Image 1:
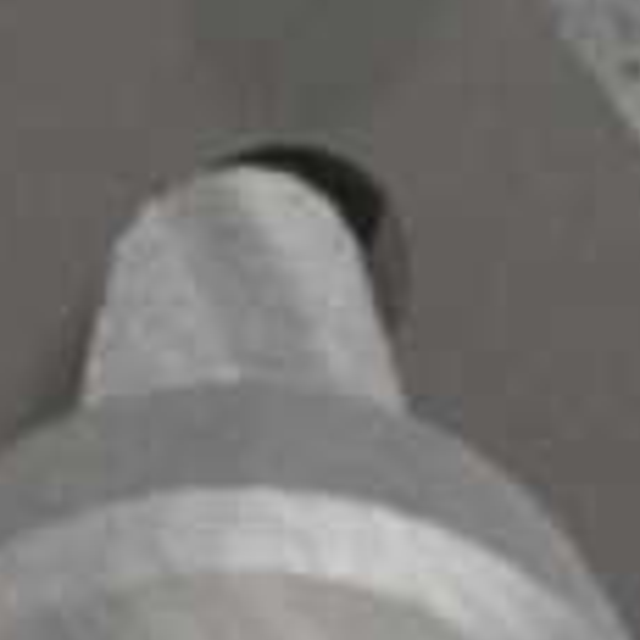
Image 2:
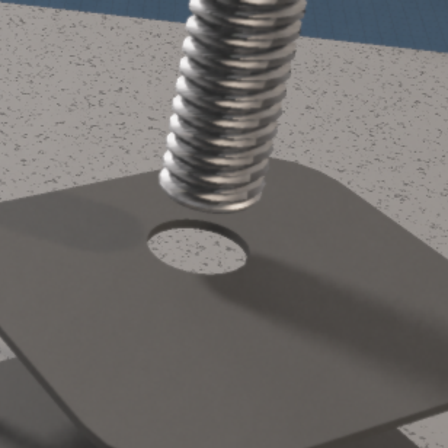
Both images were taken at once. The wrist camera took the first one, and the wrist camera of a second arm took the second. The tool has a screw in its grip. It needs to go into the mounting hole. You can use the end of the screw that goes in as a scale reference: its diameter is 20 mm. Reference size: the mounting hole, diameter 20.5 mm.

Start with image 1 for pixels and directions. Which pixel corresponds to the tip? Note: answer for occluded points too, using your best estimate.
[239, 292]
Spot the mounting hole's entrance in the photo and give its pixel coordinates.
[286, 267]
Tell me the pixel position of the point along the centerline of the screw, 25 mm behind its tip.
[239, 354]
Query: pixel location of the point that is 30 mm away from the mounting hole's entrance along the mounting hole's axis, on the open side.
[293, 333]
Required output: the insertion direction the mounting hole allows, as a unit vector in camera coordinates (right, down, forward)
[0.00, -0.17, 0.98]
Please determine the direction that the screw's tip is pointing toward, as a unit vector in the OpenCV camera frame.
[0.00, -0.17, 0.98]
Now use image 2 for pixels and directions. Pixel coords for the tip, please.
[209, 189]
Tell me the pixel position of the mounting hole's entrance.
[198, 245]
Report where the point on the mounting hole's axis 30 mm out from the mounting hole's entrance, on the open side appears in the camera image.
[227, 105]
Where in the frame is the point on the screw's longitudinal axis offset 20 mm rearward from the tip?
[229, 90]
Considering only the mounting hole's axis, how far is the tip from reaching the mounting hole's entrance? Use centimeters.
1.5 cm
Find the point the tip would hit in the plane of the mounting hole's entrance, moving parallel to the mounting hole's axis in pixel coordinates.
[195, 255]
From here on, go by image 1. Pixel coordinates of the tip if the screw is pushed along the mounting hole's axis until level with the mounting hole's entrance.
[239, 262]
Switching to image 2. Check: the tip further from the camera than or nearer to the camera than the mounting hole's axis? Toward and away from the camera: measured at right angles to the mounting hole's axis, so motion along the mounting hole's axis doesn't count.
Nearer
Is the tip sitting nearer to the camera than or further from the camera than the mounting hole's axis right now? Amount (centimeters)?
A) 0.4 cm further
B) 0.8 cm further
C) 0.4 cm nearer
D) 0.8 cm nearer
C
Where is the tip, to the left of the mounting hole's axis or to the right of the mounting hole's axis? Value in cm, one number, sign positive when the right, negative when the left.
0.0
